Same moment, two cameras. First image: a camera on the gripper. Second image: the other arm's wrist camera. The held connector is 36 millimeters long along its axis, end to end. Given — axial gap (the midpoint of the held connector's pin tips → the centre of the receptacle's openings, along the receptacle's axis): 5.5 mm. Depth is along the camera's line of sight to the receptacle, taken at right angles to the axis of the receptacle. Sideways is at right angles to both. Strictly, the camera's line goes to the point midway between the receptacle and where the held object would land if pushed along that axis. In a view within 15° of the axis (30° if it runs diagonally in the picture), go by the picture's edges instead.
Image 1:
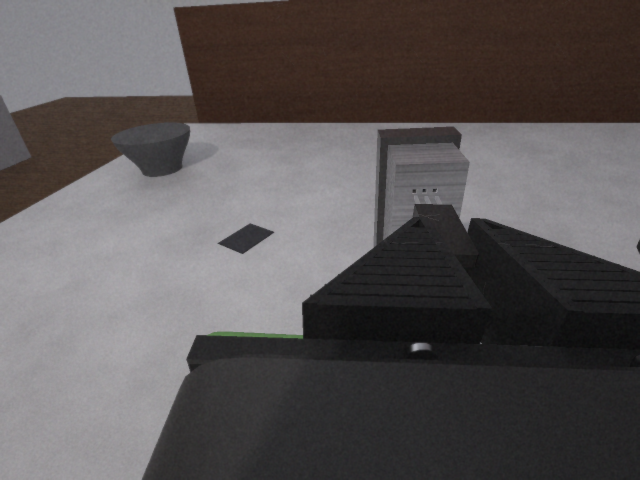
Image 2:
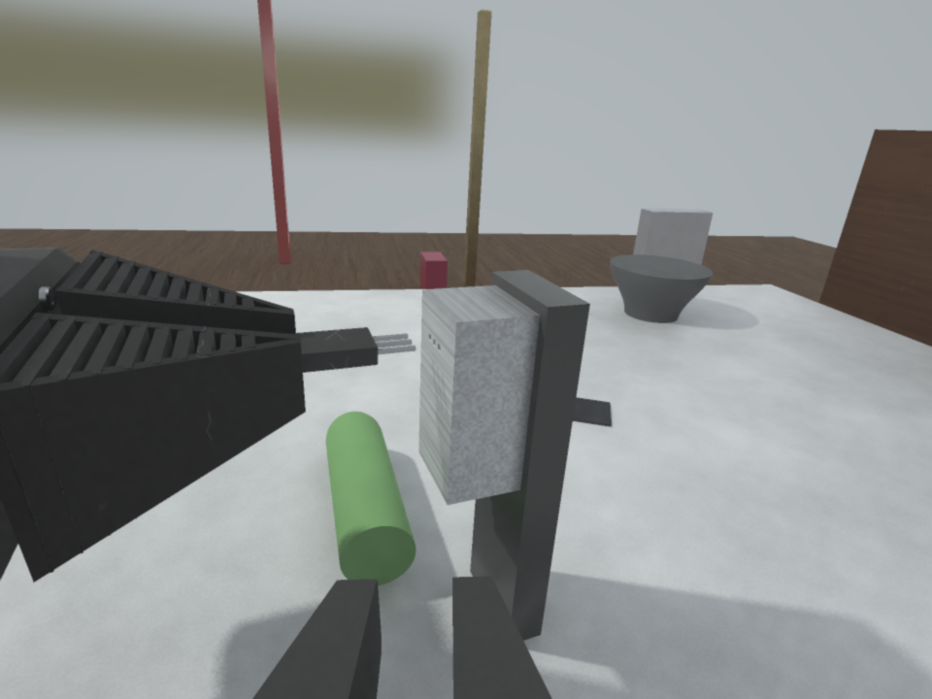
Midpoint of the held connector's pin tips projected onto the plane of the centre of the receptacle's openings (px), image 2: (433, 339)
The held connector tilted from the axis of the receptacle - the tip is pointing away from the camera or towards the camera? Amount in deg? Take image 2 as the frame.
Towards, 1°
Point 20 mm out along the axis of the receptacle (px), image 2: (351, 350)
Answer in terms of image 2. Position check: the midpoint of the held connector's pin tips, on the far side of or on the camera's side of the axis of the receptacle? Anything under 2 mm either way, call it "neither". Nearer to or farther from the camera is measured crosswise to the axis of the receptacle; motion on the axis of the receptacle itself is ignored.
neither
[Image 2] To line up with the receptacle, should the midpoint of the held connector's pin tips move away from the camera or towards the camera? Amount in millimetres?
Towards, 0.6 mm
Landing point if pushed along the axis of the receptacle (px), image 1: (422, 190)
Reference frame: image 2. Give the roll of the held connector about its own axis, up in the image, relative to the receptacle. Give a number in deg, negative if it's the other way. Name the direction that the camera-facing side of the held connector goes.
-3
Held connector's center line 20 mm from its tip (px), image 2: (326, 349)
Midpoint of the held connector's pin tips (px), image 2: (411, 341)
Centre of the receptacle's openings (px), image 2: (434, 342)
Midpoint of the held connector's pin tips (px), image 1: (426, 197)
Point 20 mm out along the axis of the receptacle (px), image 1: (438, 219)
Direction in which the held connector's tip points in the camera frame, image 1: [0.04, -0.54, 0.84]
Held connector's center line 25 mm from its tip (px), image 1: (443, 237)
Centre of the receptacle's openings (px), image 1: (424, 191)
